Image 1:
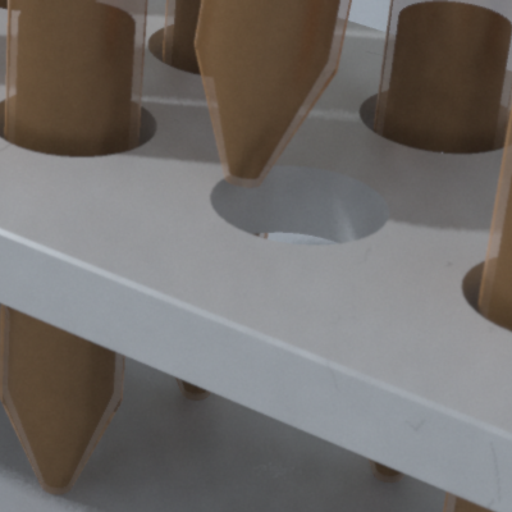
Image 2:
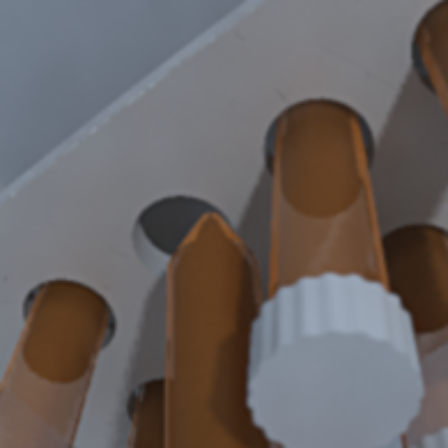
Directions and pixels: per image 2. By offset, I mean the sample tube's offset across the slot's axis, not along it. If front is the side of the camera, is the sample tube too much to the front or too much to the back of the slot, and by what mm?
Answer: Too much to the front, 5.3 mm.
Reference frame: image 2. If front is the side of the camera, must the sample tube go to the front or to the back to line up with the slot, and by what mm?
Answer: To the back, 5.3 mm.
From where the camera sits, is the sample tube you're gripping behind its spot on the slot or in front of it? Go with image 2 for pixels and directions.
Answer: In front
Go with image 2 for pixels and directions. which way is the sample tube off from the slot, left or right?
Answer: right
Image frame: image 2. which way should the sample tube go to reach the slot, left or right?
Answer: left
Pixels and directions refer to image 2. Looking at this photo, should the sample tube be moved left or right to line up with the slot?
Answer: It should be moved left.
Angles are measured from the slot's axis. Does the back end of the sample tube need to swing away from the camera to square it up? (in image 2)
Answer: No
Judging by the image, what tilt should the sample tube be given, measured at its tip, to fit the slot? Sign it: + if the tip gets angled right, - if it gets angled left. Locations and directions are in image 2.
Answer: 7.3°
